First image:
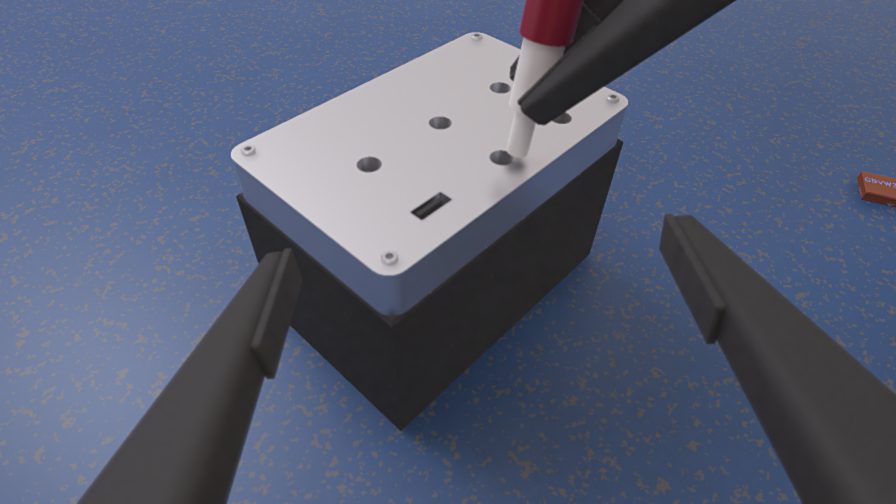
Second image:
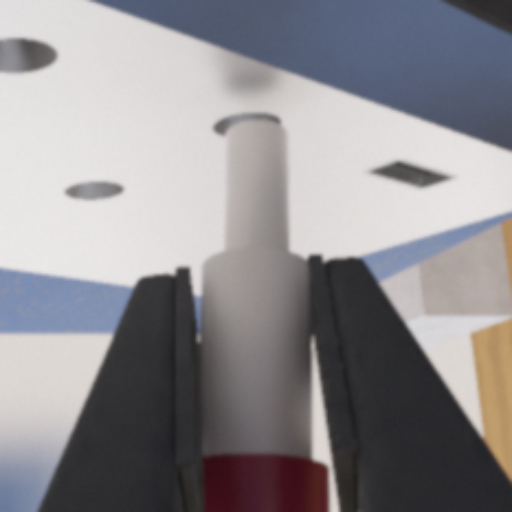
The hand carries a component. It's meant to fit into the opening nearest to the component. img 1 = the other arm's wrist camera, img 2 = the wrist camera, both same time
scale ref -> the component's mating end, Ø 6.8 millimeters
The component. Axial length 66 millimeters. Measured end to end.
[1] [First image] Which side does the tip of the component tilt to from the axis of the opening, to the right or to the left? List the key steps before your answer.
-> Tip at (517, 151)
30 mm back along its center line: (540, 56)
If it were straight, that would be at (529, 61)
The difference has a component of 10.3 px to the right
At about 3.72 px/mm, that's 10.3 / 3.72 = 2.8 mm
Its back end leans asin(2.8 / 30) = 5° that way, so its tip points to the left
Answer: left

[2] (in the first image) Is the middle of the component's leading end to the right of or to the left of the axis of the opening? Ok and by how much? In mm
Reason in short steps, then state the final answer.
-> Tip at (517, 151), opening at (501, 157)
Gap along the axis ≈ 2.8 mm
Pushed straight in, it lands at (516, 159)
Its miss has a component of 14.6 px to the right
Scale that way ≈ 3.23 px/mm
Offset = 14.6 / 3.23 = 4.5 mm
Answer: right, 4.5 mm

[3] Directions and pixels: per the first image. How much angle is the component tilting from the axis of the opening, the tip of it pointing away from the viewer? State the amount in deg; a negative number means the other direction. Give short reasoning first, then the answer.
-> If it were straight, the component would be seen about 54° from end-on
It's seen about 61° from end-on
Its back end leans 61 - 54 = 7° away from the viewer, so its tip points toward the viewer
Answer: -7
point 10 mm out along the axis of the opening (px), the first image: (504, 130)
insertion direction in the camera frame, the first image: [-0.02, 0.68, 0.73]
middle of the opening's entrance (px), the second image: (247, 125)
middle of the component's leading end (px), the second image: (257, 134)
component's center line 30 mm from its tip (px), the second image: (255, 410)
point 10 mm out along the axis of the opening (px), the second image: (254, 212)
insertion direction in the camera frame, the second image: [-0.08, -0.97, 0.22]
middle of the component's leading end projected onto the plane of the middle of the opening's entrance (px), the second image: (255, 109)

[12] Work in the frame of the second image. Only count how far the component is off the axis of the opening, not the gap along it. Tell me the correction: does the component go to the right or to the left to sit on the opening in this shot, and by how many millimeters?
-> To the left, 1.0 millimeters

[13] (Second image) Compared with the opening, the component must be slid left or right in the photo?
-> Left
